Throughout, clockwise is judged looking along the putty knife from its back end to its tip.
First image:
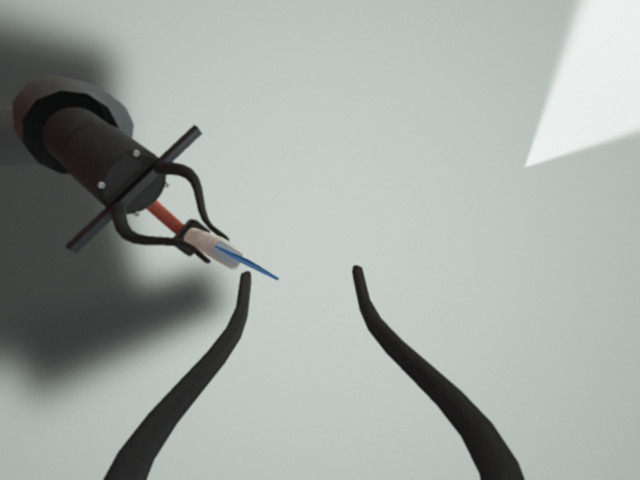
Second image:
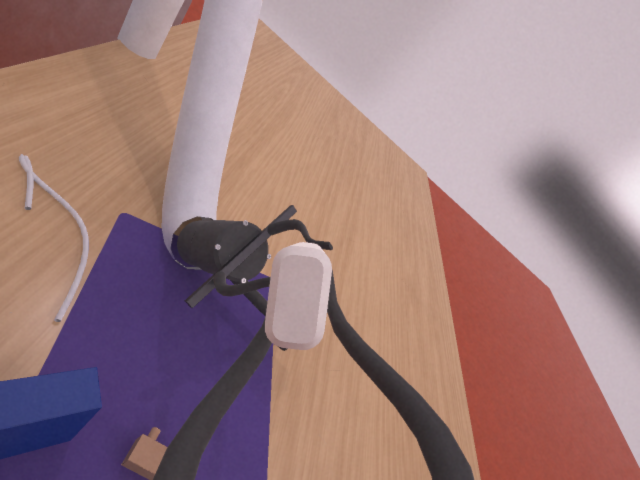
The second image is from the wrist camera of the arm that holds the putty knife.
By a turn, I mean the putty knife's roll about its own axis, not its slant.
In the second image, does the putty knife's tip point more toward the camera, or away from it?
Away
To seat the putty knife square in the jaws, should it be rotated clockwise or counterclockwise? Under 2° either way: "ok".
Counterclockwise
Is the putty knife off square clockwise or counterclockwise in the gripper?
Clockwise
